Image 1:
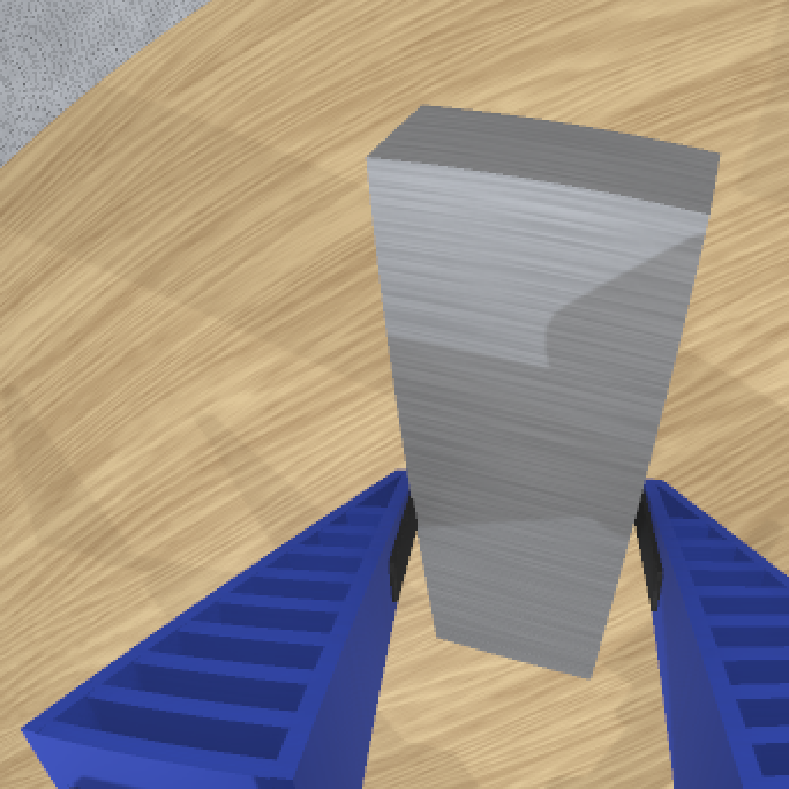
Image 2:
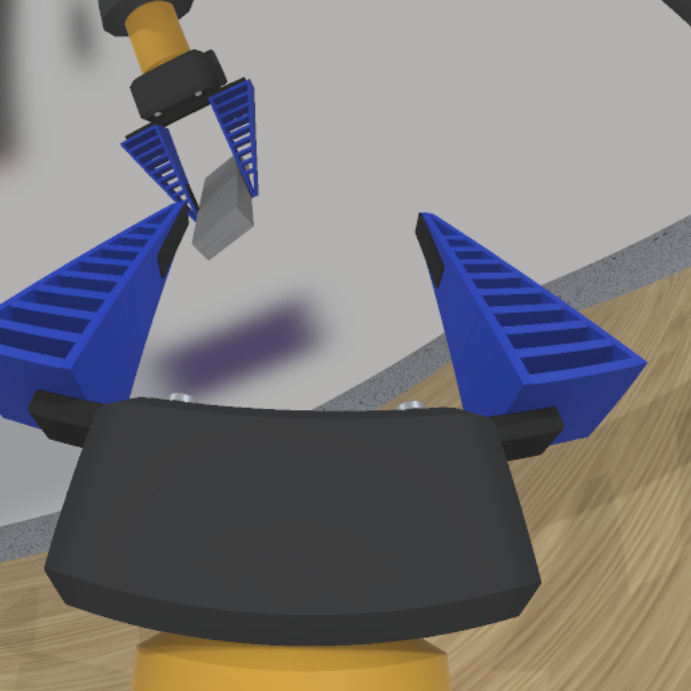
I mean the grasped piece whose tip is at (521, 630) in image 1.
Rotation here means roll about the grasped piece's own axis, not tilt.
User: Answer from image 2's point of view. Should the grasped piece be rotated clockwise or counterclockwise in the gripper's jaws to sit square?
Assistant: Clockwise
